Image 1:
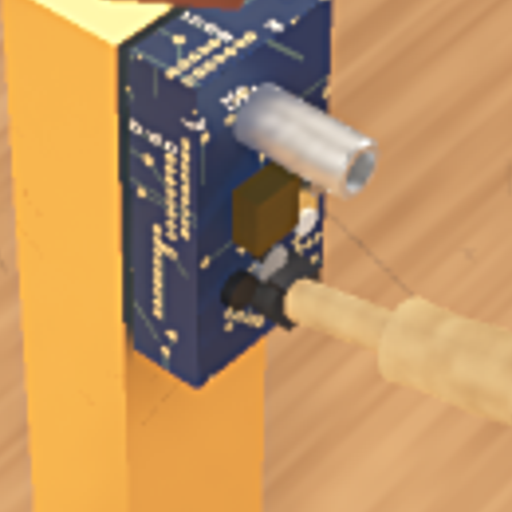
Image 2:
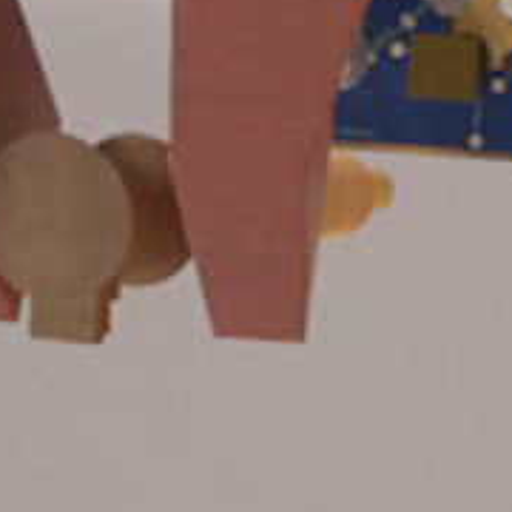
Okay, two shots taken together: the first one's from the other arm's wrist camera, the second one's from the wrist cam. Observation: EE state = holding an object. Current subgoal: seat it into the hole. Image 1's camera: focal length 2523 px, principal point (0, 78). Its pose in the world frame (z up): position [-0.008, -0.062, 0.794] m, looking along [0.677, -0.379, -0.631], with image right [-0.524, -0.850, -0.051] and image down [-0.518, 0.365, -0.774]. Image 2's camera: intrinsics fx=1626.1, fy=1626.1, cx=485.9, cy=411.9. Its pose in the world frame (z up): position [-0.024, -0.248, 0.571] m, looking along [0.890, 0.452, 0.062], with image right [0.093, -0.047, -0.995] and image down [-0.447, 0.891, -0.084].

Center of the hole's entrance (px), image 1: (360, 171)
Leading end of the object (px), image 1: (297, 298)
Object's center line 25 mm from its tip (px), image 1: (489, 371)
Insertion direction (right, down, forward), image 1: [-0.70, -0.42, 0.57]
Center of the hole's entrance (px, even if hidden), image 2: (315, 59)
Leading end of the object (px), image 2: (374, 190)
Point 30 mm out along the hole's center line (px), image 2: (258, 65)
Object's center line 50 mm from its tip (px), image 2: (186, 206)
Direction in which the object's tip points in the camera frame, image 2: [0.25, -0.16, 0.95]
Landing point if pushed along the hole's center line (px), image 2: (377, 187)
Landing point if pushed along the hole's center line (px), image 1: (277, 286)
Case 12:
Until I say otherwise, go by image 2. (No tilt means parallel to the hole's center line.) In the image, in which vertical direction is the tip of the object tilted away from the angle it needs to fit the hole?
Down
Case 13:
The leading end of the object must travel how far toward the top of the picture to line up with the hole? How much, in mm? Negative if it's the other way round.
14.5
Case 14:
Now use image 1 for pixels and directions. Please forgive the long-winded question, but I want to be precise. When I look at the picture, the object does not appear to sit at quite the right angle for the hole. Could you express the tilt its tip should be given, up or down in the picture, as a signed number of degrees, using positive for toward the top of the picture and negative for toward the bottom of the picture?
+9°
